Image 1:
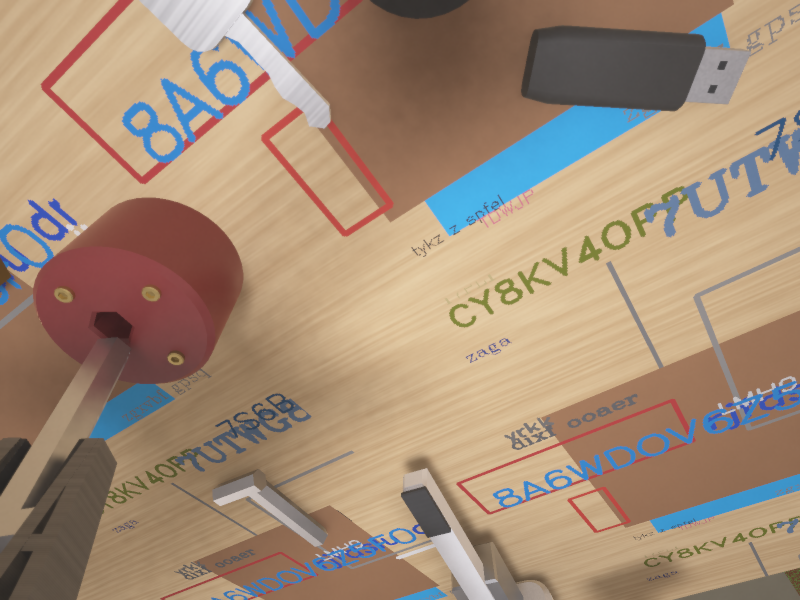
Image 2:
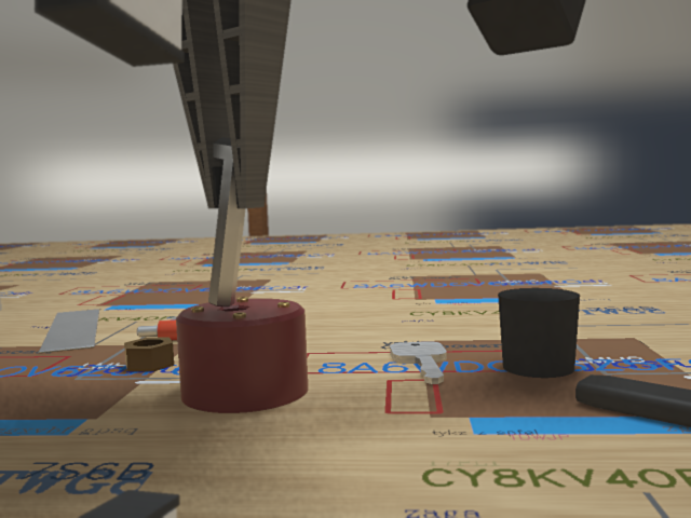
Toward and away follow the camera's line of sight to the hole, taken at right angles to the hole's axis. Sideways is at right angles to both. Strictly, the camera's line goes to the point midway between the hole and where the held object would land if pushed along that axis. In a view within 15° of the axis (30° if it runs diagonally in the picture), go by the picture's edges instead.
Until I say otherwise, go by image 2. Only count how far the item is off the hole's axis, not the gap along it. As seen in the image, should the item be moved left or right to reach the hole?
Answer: Right
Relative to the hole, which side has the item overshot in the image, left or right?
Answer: Left
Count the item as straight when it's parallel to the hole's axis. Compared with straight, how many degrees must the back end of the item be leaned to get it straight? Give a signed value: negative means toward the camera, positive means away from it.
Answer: +5°
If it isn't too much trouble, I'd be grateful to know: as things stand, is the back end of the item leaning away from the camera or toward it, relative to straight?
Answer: Toward
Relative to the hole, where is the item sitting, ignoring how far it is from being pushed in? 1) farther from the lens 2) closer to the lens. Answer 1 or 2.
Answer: 2
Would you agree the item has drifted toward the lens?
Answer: Yes
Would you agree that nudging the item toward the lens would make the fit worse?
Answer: Yes
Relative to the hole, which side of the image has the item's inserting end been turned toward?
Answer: Left
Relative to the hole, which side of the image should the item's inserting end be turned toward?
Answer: Right
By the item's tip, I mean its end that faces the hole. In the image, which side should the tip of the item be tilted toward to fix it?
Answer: Right
